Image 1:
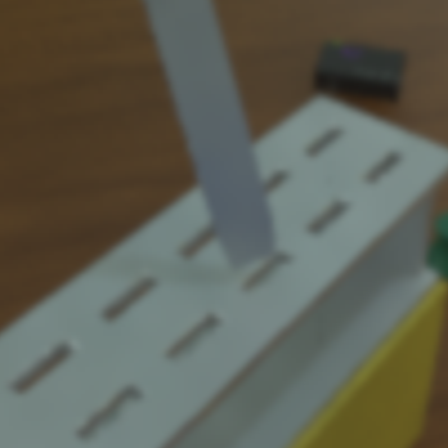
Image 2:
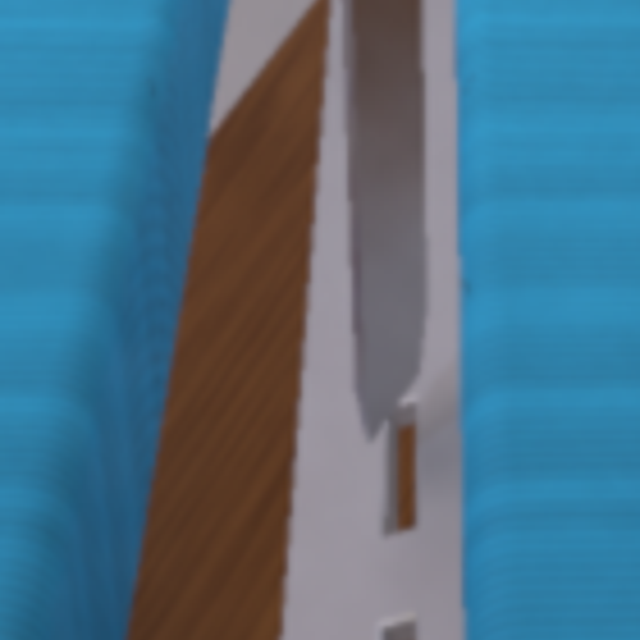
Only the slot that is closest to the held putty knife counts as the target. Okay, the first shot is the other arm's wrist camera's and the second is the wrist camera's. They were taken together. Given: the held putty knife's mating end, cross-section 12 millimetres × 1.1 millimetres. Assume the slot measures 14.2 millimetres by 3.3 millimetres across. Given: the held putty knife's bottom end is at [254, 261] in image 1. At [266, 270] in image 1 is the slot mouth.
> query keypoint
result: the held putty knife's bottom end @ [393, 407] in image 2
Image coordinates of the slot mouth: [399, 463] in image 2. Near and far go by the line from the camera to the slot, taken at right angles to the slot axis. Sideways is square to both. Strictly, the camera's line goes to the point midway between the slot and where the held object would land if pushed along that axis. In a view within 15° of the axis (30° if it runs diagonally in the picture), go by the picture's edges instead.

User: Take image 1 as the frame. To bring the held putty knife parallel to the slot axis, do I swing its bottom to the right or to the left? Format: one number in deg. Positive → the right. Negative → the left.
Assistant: -18
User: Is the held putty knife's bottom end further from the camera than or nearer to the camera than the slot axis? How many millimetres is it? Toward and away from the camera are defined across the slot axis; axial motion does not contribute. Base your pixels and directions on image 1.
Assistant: 2.2 mm nearer
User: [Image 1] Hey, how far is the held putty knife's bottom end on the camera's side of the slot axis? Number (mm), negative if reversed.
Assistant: 2.2
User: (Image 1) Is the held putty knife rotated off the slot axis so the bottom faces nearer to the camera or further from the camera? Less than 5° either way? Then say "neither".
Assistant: Nearer
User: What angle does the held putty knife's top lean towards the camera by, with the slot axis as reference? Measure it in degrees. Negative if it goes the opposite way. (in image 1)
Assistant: -11
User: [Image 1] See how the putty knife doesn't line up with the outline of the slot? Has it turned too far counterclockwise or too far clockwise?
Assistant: clockwise
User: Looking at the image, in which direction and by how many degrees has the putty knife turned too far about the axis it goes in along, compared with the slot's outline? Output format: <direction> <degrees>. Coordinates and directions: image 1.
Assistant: clockwise 30
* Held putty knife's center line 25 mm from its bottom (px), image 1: [221, 149]
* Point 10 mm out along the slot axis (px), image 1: [269, 232]
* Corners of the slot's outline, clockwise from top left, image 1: [238, 285], [279, 249], [293, 256], [252, 293]
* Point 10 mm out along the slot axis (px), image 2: [362, 398]
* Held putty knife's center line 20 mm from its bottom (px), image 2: [389, 257]
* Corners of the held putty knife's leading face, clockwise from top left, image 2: [415, 371], [420, 373], [370, 444], [365, 441]
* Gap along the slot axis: 4.1 mm
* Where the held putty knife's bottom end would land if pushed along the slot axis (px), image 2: [408, 433]
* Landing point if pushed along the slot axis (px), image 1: [253, 277]
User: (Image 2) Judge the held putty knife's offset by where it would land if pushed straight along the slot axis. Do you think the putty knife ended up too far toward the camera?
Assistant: No
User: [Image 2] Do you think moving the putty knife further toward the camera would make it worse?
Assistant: No
